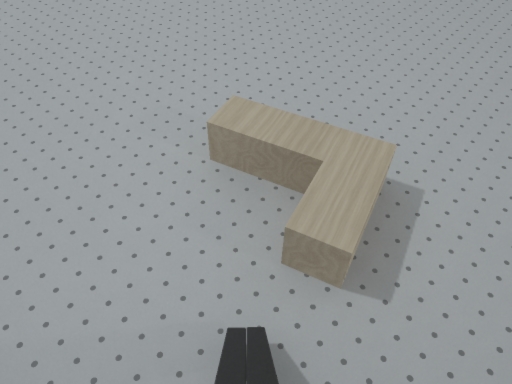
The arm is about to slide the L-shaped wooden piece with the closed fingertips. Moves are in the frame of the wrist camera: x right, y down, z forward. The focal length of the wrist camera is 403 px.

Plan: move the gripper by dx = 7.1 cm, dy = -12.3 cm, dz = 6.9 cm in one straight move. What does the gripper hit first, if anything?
The L-shaped wooden piece
